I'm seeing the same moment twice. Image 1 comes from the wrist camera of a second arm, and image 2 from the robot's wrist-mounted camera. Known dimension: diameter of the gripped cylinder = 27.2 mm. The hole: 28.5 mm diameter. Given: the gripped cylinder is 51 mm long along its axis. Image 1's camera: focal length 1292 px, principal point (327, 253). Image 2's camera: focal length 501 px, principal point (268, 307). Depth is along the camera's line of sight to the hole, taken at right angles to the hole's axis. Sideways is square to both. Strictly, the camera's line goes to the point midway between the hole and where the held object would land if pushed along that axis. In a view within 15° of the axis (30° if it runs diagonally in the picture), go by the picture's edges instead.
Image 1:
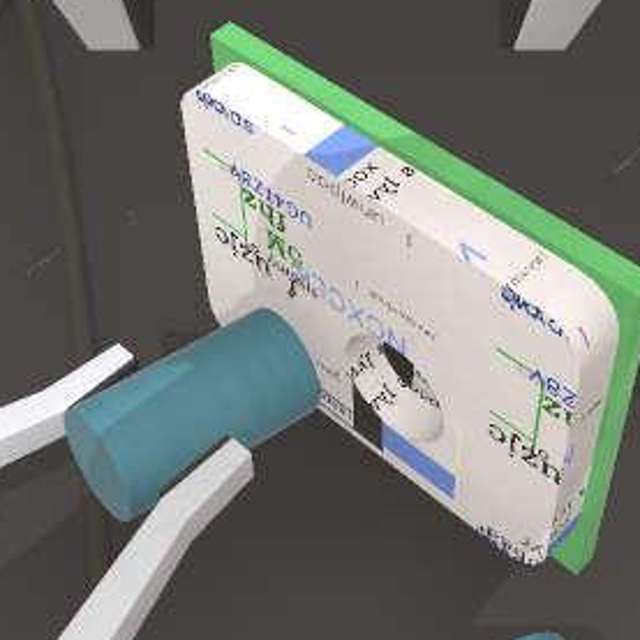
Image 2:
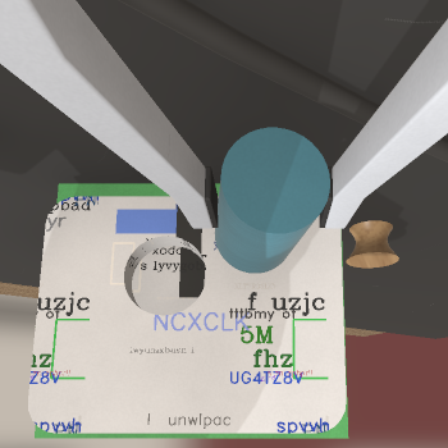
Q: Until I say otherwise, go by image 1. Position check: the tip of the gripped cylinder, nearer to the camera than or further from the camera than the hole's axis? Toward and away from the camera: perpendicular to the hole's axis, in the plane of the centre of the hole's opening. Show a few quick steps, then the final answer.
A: Image 1: leading end at (284, 360), hole at (393, 389)
Image 2: leading end at (254, 234), hole at (165, 275)
Let g be the gap along the axis, d the offset away from image 1's camera, and s the offset downward in image 1
s ≈ -20.7 mm
In image 1 it looks 14.7 mm out along the axis: 0.89 g + 0.45 d + 0.02 s = 14.7
In image 2 it looks 32.7 mm across the axis (right is positive): 0.91 d - 0.41 s = 32.7
Solving: g = 3.5 mm, d = 26.6 mm
Answer: further
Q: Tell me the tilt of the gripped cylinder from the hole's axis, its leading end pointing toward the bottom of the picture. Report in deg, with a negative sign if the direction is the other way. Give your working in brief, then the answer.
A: Leading end at (284, 360)
50 mm back along its center line: (98, 464)
If it were straight, that would be at (119, 496)
The difference has a component of 37.4 px toward the top of the picture
At about 4.66 px/mm, that's 37.4 / 4.66 = 8.0 mm
Its rear end leans asin(8.0 / 50) = 9° that way, so its leading end points toward the bottom of the picture
Answer: 9
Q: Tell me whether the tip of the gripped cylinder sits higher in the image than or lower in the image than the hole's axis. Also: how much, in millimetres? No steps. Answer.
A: higher, 20.7 mm
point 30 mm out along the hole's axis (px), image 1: (295, 476)
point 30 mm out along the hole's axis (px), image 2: (144, 246)
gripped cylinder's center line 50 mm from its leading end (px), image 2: (276, 180)
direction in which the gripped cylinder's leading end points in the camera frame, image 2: [-0.14, 0.12, 0.98]
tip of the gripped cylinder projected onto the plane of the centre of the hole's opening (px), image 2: (254, 238)
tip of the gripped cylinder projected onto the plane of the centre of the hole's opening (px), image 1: (294, 351)
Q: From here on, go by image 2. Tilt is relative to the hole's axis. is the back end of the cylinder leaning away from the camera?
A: no
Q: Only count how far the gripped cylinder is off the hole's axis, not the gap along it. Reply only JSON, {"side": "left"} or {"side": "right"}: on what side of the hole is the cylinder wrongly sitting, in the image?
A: {"side": "right"}
